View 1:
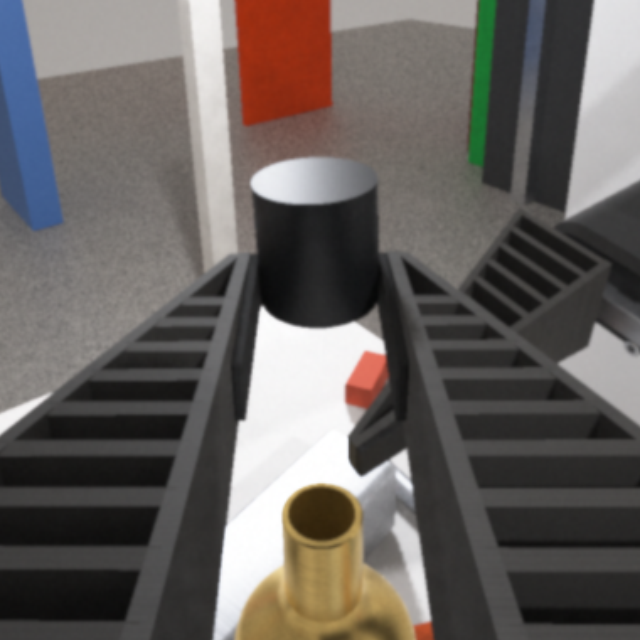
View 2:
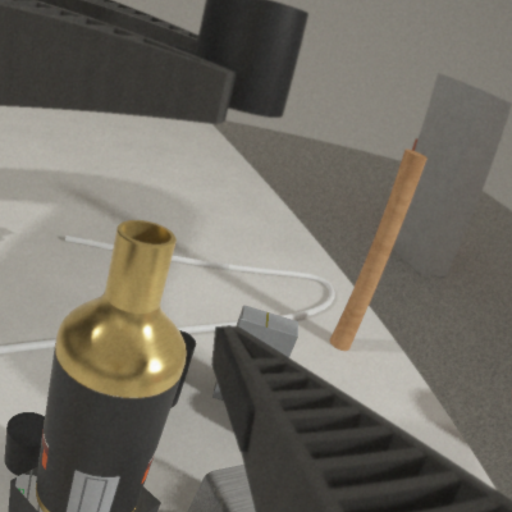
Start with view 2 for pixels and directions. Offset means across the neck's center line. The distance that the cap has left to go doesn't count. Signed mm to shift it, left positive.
13 mm

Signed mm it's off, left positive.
-13 mm

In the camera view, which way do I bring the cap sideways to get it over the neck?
To the left

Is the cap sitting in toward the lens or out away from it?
in

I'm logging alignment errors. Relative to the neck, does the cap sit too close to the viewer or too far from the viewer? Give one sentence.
It sits too close to the viewer.
